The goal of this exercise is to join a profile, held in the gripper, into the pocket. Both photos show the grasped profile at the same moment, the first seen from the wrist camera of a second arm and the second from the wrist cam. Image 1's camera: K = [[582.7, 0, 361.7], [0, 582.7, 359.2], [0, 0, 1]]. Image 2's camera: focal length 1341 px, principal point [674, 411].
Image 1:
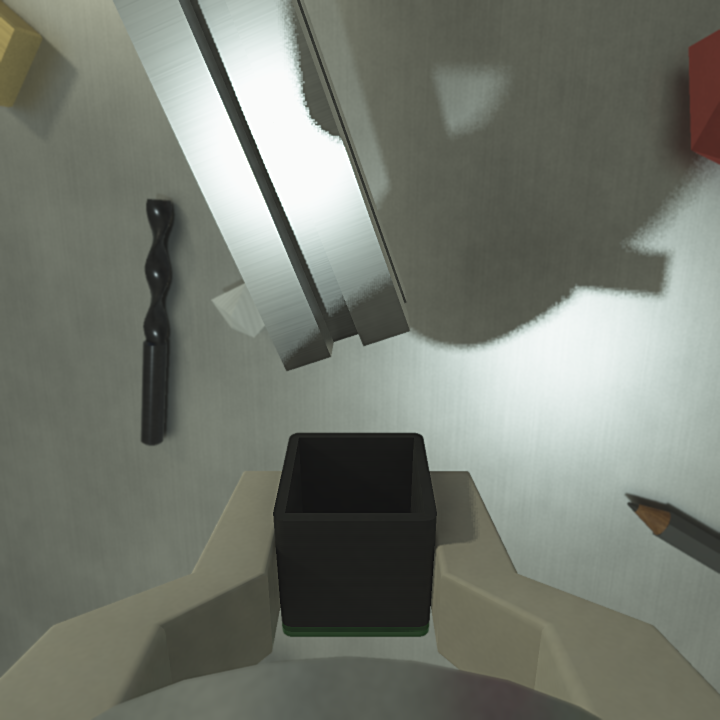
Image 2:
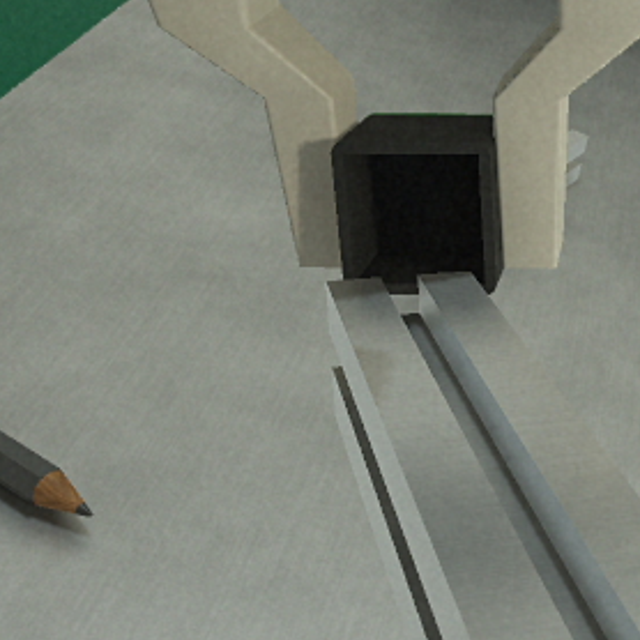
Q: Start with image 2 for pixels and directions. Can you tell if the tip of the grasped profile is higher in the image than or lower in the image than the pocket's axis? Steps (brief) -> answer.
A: Tip at [402, 343], pocket at [415, 220]
Gap along the axis ≈ 20.0 mm
Pushed straight in, it lands at [427, 299]
Its miss has a component of 78.9 px toward the bottom of the picture
Scale that way ≈ 6.27 px/mm
Offset = 78.9 / 6.27 = 12.6 mm
=> Lower

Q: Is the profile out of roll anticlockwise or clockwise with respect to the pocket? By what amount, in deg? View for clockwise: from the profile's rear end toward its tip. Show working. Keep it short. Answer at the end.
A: Across its tip, its midline runs from [330, 349] to [471, 337]
Matched to the pocket, that would run from [330, 351] to [471, 335]
So it's rolled about 2° clockwise
=> 2° clockwise

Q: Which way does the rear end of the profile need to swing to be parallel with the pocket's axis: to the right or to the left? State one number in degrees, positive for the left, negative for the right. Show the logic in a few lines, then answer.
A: Tip at [402, 343]
50 mm back along its center line: [477, 490]
If it were straight, that would be at [313, 503]
The difference has a component of 158.0 px to the right
At about 9.16 px/mm, that's 158.0 / 9.16 = 17.2 mm
Its rear end leans asin(17.2 / 50) = 20° that way, so its tip points to the left
=> 20
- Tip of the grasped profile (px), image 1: [350, 326]
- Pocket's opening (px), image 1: [355, 471]
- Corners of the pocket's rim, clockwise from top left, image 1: [298, 437], [413, 437], [425, 512], [285, 512]
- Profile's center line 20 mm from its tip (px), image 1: [304, 212]
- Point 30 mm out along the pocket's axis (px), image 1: [354, 293]
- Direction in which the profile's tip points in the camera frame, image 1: [0.35, 0.85, 0.39]
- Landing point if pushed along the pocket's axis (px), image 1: [351, 430]

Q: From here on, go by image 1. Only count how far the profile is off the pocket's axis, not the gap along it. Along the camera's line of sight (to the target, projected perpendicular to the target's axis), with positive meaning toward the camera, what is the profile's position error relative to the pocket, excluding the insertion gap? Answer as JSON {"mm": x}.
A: {"mm": -12.6}

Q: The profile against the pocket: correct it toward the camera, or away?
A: toward the camera

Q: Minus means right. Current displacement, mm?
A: 0.7 mm
